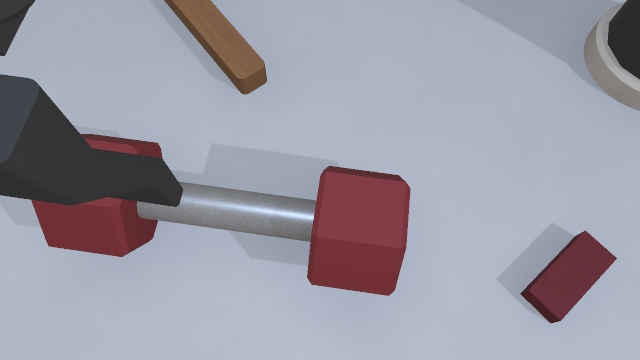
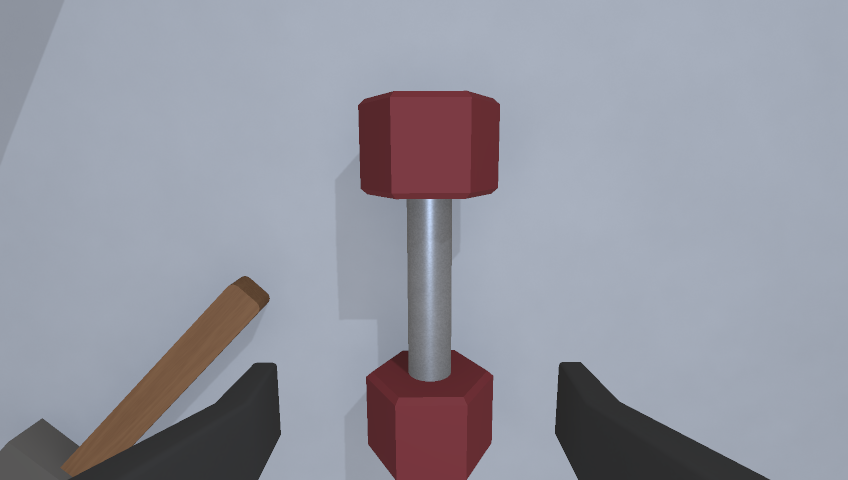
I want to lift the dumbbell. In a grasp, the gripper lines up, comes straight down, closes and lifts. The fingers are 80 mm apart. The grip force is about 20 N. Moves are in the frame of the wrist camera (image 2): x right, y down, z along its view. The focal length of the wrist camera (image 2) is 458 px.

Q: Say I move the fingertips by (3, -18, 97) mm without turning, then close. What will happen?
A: The fingers miss it, and close on air.
